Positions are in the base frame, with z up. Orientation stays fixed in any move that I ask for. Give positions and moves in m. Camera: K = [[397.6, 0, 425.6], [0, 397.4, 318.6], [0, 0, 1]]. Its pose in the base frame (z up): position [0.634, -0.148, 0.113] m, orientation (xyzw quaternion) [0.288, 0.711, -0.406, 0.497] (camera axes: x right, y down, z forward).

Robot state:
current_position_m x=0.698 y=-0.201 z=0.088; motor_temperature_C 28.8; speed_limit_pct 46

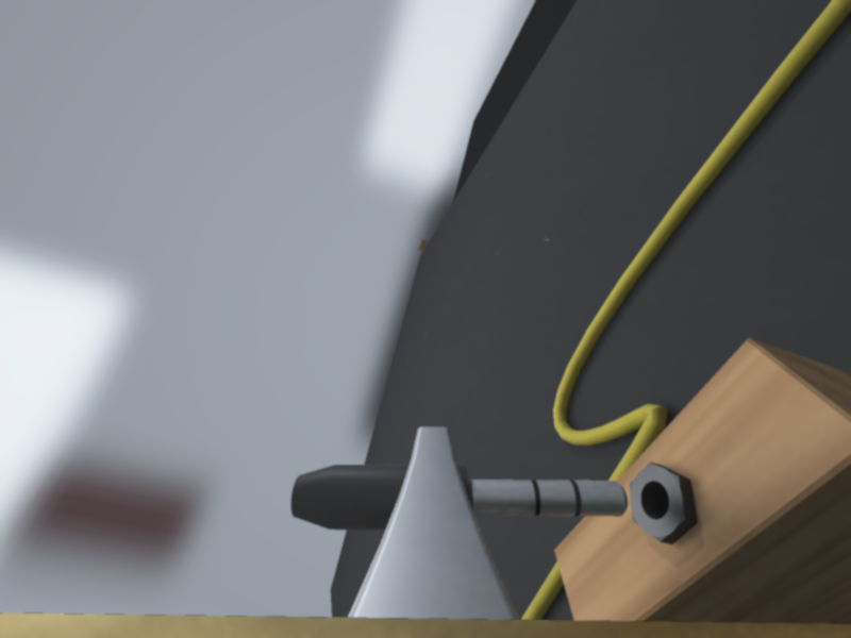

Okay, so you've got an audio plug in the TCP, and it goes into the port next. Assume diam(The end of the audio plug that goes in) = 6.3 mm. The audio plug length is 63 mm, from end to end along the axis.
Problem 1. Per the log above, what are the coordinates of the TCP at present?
x=0.698 y=-0.201 z=0.088
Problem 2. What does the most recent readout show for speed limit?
46%
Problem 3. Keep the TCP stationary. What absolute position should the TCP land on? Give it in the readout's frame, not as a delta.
x=0.698 y=-0.201 z=0.088
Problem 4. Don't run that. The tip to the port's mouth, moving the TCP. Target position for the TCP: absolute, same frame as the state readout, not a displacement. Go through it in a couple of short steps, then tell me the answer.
Now at x=0.698 y=-0.201 z=0.088
Move by x=-0.001 y=-0.001 z=-0.007
x: 0.698 - 0.001 = 0.697
y: -0.201 - 0.001 = -0.202
z: 0.088 - 0.007 = 0.081
Answer: x=0.697 y=-0.202 z=0.081
